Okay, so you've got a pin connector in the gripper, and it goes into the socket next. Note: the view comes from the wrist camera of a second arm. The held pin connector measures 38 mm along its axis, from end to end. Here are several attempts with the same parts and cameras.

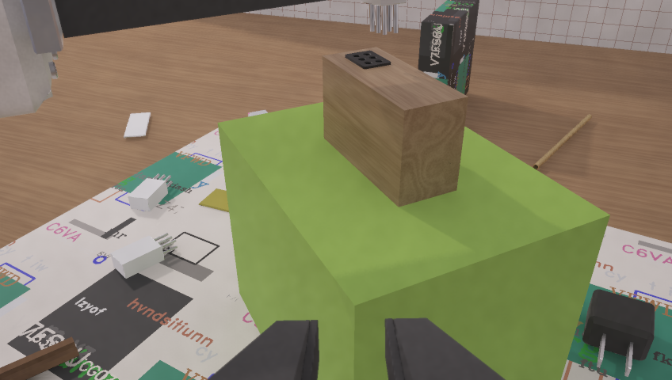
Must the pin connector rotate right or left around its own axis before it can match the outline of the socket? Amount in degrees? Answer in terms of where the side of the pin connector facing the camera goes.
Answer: 2° right
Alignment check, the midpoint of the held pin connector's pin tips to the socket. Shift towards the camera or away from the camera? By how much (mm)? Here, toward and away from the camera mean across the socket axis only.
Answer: 4.6 mm away
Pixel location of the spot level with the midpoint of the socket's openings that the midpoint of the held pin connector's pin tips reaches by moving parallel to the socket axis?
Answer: (382, 62)
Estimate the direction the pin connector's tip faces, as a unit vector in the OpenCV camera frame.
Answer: [0.06, 0.91, 0.42]

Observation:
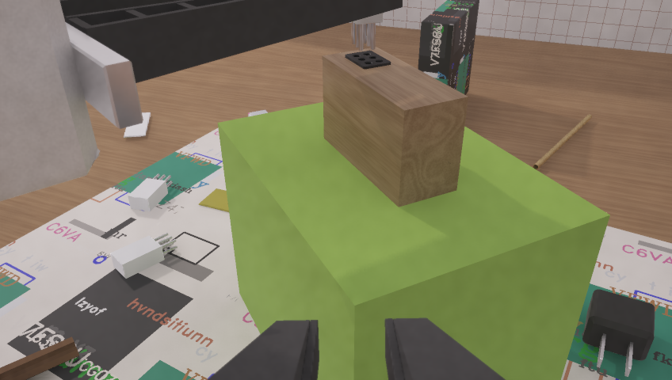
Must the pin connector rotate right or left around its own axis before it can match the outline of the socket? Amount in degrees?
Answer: 11° right
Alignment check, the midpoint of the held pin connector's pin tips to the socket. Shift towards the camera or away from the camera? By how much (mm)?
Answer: 1.8 mm towards
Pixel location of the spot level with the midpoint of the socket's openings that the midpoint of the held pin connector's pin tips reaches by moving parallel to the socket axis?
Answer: (363, 56)
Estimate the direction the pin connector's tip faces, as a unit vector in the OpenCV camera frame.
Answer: [0.02, 0.87, 0.50]

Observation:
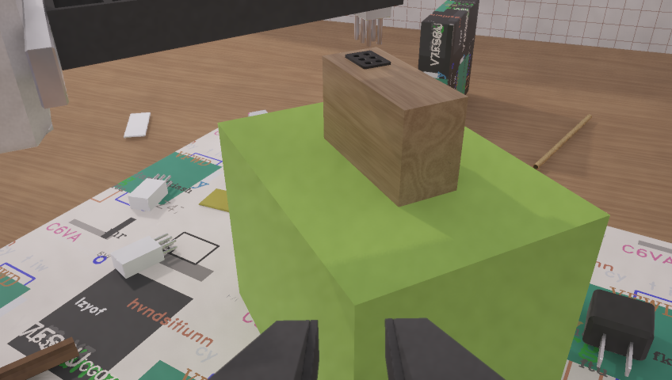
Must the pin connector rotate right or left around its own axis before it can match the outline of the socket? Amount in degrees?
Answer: 0°
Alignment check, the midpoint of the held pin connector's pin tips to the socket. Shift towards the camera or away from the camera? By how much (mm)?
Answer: 0.0 mm
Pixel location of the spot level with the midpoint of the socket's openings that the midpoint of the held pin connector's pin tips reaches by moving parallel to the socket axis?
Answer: (367, 58)
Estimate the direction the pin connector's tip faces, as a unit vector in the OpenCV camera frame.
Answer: [0.01, 0.85, 0.52]

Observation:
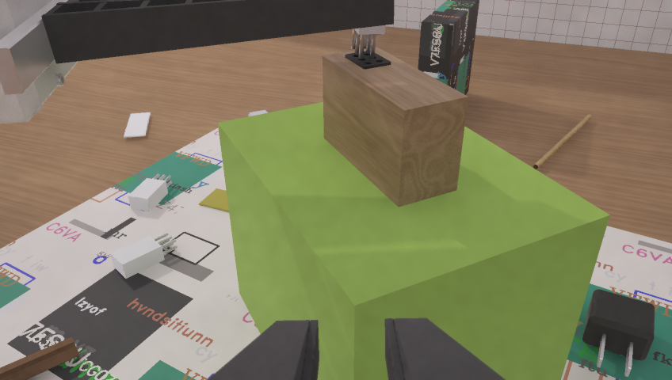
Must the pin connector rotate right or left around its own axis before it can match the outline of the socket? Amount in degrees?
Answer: 10° right
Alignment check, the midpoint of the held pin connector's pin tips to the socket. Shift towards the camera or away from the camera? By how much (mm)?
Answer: 4.3 mm towards
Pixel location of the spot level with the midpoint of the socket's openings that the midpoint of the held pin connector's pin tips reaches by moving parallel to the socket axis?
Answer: (362, 54)
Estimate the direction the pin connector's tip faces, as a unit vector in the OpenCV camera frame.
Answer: [-0.07, 0.80, 0.60]
